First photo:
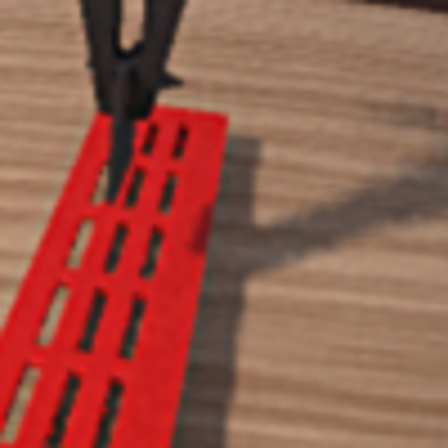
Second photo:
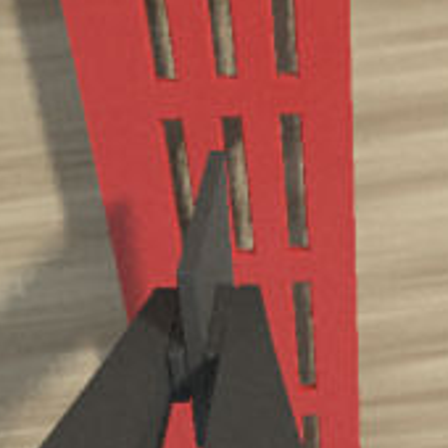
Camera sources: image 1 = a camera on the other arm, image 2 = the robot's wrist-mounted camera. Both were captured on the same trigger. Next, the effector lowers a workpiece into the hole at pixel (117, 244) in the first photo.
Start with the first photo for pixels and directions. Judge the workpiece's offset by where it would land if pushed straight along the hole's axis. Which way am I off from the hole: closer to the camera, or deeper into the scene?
Closer to the camera.
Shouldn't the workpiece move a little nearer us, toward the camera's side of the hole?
No
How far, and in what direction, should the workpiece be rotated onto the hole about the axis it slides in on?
2 degrees counterclockwise
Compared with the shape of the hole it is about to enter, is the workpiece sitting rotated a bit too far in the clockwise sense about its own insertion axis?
Yes
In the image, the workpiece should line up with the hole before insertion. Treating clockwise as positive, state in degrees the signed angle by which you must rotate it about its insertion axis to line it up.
-2°
